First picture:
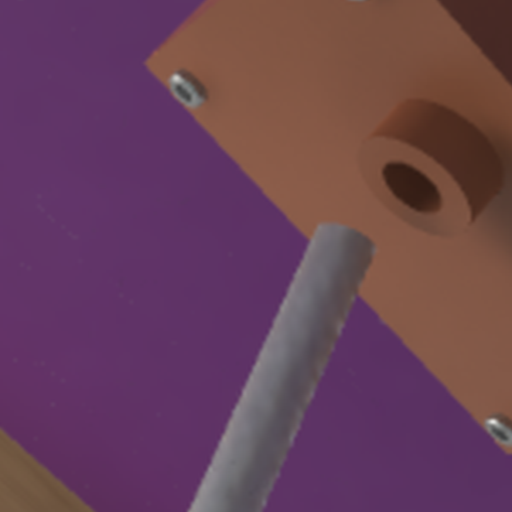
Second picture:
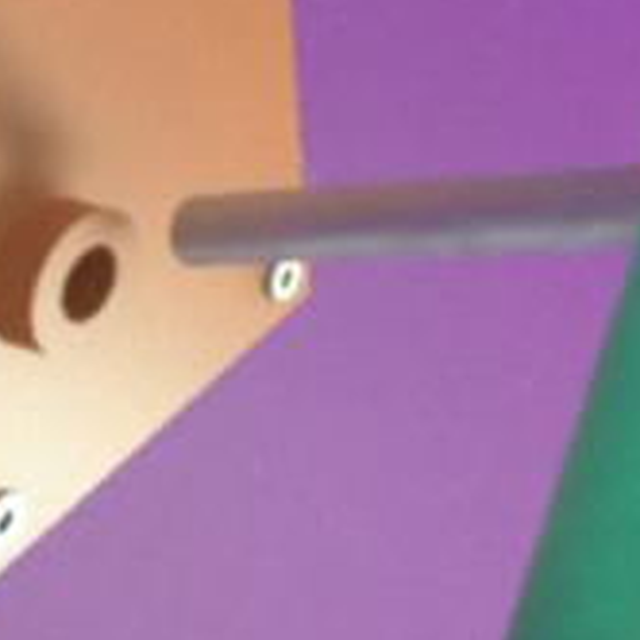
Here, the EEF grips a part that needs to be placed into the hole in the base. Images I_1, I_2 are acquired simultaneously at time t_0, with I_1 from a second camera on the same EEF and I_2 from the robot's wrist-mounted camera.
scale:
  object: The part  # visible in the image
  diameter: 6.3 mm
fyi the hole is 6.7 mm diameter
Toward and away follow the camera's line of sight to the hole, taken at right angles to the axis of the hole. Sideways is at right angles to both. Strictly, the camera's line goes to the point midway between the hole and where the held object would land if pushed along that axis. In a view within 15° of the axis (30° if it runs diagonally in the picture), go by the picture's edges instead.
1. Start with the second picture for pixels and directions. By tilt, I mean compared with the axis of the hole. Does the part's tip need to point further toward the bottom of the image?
No
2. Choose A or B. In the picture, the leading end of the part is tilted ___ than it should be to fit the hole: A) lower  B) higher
A
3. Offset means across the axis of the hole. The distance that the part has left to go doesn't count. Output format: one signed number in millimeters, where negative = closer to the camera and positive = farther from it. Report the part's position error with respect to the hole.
6.2
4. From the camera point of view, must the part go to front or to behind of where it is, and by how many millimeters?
To front, 6.2 mm
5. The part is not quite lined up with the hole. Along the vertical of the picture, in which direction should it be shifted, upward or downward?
Downward
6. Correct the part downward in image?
Yes
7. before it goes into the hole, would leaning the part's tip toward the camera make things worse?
no
